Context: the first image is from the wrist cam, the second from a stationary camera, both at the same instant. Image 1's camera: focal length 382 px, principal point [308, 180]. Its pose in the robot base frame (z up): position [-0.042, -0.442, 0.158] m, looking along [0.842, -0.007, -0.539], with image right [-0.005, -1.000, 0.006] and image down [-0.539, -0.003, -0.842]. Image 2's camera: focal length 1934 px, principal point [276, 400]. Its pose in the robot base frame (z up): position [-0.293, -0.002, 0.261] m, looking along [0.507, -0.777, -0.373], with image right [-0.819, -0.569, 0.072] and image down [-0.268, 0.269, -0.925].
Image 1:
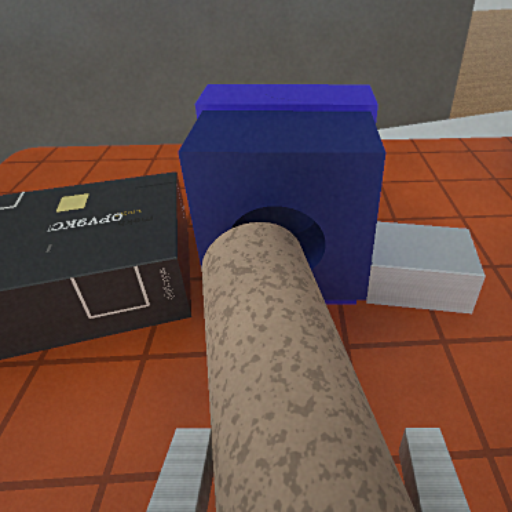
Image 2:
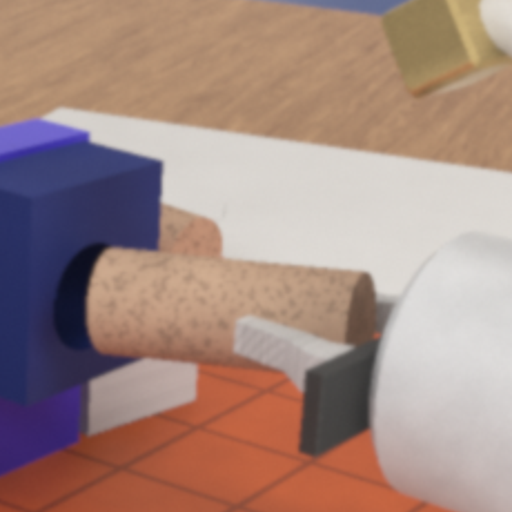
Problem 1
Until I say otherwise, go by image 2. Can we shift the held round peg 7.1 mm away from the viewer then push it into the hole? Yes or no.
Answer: No. Tilt the held round peg's rear end 10.6 degrees toward the bottom of the picture and 12.5 degrees toward the viewer, pivoting on its tip. Then make that move, and push it straight in.
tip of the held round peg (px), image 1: [253, 264]
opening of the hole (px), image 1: [276, 245]
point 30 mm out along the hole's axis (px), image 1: [269, 319]
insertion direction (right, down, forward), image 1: [0.00, -0.54, 0.84]
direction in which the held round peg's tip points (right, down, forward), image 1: [-0.28, -0.45, 0.85]
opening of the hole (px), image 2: [89, 296]
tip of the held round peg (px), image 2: [109, 300]
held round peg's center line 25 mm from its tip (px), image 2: [188, 308]
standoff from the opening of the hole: 12.6 mm
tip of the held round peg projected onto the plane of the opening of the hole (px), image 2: [76, 290]
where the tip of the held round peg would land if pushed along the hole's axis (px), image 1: [258, 237]
